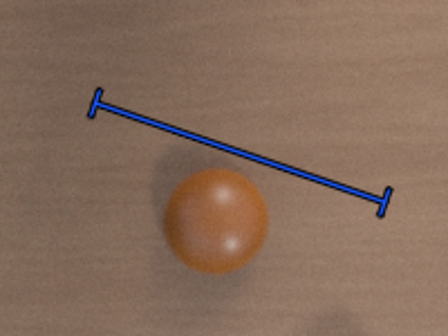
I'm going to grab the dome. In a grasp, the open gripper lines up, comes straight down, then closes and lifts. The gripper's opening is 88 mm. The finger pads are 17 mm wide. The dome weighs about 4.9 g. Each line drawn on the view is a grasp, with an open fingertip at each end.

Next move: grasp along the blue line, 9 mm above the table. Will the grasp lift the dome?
No
